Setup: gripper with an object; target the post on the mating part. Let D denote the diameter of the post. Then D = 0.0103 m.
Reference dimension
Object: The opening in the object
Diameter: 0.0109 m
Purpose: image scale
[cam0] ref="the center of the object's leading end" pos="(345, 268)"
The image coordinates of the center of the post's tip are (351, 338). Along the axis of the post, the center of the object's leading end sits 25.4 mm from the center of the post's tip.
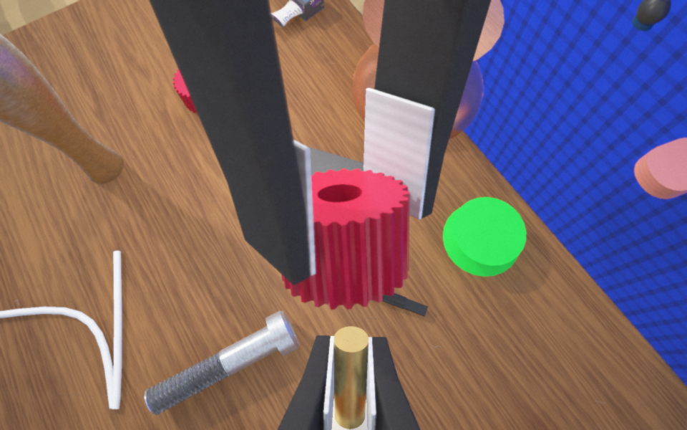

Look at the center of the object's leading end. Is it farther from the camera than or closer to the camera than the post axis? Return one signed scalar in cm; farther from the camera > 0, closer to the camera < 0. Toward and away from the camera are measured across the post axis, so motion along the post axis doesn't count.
-0.04

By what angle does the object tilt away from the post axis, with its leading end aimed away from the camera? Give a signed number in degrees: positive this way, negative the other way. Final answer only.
-2

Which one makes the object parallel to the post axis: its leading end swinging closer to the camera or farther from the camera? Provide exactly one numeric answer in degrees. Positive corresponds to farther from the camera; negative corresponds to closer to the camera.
2

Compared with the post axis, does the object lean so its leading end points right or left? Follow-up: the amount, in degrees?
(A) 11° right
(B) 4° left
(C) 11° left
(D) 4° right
D

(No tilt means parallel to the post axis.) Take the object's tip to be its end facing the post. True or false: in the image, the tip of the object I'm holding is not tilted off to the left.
True
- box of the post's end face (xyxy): [333, 326, 368, 352]
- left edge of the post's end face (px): (333, 338)
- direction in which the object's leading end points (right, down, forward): [0.06, 0.89, 0.45]
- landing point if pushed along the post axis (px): (344, 339)
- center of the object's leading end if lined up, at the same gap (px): (352, 267)
